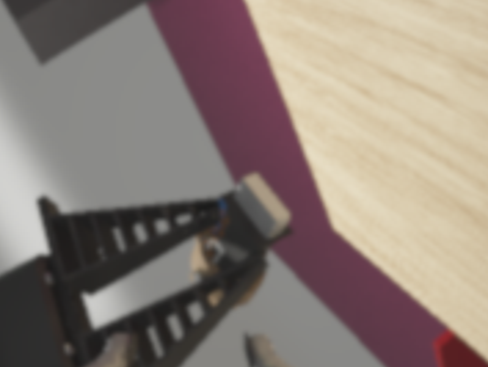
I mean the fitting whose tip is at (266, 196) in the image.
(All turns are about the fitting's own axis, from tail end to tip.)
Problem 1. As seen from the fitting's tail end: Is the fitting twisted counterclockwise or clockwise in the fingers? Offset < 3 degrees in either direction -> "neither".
clockwise
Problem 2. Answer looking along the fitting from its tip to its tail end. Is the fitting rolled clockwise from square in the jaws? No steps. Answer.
no
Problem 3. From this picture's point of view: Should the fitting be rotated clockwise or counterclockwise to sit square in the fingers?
clockwise
